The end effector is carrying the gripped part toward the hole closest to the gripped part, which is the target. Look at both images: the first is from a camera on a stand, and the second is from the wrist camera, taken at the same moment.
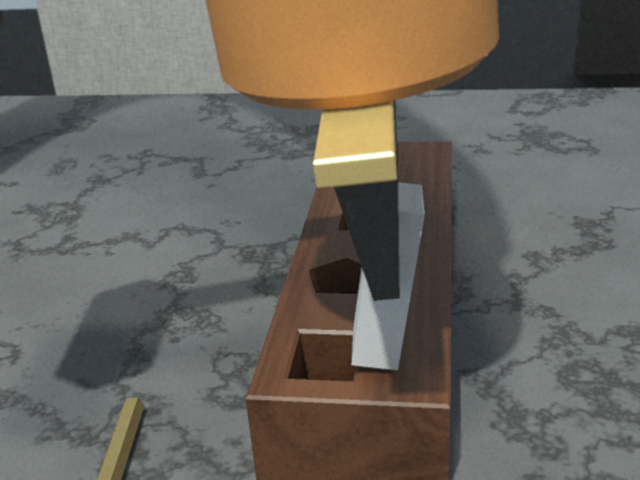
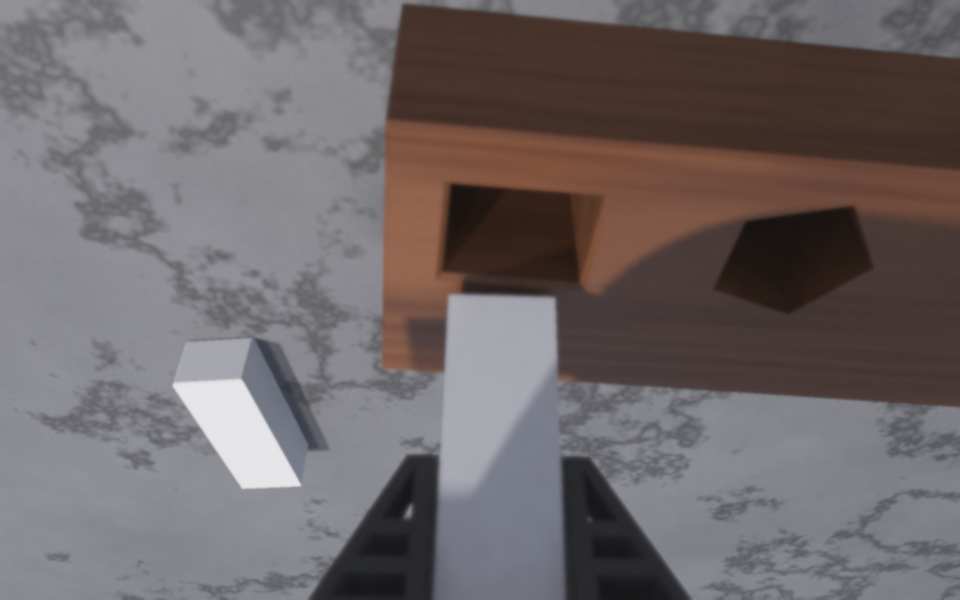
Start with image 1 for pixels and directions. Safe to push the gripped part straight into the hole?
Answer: No. Swing the gripped part's rear end 9 degrees left, pivoting on its tip. Turn it 5 degrees clockwise, as seen from its rear end. Shift the gripped part 15.4 mm left and 3.5 mm to the far side. Then guide it straight in.
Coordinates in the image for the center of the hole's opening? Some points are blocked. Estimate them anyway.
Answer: (325, 354)
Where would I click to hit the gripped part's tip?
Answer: (374, 350)
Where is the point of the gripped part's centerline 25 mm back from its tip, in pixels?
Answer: (385, 282)
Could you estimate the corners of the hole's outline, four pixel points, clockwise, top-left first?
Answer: (299, 330), (361, 332), (353, 379), (286, 376)
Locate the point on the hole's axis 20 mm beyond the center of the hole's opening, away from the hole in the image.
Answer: (321, 300)
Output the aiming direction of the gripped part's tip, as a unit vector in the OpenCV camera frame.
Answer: [-0.09, 0.86, 0.50]
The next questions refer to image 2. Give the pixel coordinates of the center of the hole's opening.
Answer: (519, 240)
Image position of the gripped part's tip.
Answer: (500, 315)
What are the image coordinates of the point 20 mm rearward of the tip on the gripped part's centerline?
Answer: (499, 421)
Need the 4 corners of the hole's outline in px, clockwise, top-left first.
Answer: (450, 186), (605, 199), (580, 286), (441, 276)
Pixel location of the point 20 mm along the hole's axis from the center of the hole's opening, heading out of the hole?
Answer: (522, 336)
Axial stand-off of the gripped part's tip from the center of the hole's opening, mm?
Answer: 3.0 mm
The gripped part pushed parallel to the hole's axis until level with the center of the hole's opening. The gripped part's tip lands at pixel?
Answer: (500, 302)
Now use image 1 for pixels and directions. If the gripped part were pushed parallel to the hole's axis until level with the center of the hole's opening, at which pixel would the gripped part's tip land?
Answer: (374, 358)
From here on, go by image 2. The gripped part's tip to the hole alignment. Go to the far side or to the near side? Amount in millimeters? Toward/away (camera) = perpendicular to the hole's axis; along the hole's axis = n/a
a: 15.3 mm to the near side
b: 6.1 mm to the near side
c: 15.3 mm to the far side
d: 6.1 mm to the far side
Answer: a
